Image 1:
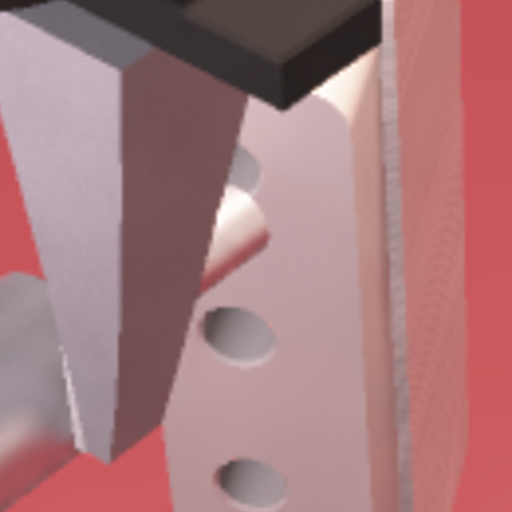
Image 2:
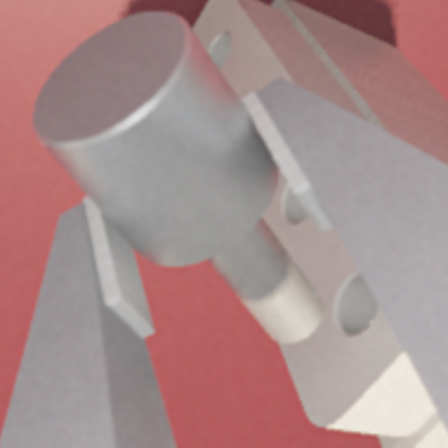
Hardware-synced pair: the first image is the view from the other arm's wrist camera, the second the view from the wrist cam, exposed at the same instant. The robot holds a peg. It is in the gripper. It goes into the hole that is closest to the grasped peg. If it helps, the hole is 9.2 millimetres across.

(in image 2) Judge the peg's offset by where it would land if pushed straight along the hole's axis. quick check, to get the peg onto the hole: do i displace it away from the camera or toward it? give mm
toward the camera, 2.3 mm
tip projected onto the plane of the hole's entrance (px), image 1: x=257, y=172
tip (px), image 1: x=240, y=218
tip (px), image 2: x=295, y=316
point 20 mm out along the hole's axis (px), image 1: x=177, y=281
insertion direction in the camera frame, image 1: [0.16, -0.67, 0.73]
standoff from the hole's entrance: 8.5 mm
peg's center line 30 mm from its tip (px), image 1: x=55, y=354
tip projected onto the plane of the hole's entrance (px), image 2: x=338, y=326
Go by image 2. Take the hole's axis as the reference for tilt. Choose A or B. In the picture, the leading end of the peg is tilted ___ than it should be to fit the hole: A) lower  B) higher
A
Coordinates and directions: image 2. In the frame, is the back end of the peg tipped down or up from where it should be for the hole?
up
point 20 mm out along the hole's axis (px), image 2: x=249, y=275
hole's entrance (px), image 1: x=220, y=171
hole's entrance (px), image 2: x=356, y=302
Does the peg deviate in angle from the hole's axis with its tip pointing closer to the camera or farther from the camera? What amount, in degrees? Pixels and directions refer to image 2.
farther, 18°
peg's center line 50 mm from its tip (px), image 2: x=117, y=87
